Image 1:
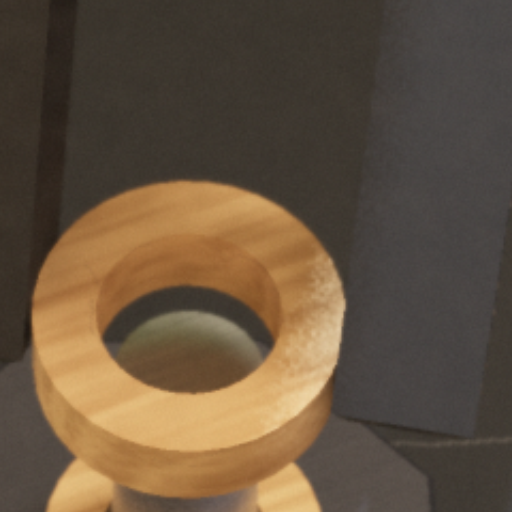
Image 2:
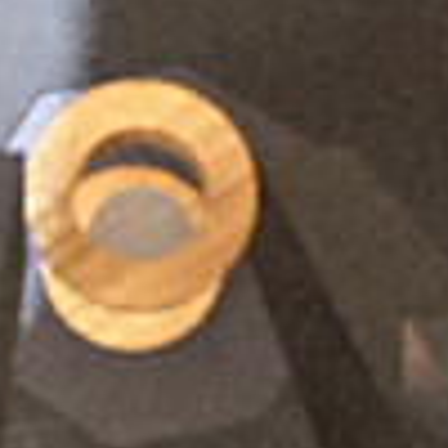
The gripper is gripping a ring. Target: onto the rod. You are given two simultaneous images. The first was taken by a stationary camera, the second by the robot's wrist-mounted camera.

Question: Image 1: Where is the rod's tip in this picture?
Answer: (189, 375)
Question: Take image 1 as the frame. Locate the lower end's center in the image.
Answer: (187, 362)
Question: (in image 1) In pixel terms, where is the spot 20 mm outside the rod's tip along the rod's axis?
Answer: (193, 252)
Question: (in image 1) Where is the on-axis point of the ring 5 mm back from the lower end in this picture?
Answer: (188, 334)
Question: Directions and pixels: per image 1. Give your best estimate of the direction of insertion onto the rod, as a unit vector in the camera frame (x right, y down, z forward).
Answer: [-0.04, 0.63, 0.77]
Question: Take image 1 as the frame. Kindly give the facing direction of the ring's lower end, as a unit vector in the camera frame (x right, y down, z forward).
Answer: [-0.04, 0.60, 0.80]
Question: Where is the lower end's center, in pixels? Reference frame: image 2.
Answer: (138, 205)
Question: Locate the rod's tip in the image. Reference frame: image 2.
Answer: (139, 238)
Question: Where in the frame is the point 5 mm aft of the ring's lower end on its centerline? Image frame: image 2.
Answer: (139, 198)
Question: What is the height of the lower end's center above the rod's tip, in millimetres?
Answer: 8
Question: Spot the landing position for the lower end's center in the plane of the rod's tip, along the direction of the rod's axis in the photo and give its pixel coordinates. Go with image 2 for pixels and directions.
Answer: (136, 212)
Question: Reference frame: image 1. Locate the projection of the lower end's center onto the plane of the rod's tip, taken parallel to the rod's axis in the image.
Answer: (186, 407)
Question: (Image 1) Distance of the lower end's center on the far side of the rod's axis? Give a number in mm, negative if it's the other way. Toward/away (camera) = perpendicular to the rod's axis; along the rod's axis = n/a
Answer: -4
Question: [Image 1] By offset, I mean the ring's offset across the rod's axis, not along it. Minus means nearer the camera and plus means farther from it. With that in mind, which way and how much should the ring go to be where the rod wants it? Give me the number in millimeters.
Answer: +4 mm
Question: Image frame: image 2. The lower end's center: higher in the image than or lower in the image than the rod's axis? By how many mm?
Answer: 4 mm higher
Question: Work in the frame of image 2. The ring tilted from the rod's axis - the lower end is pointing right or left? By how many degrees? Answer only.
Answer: 0°
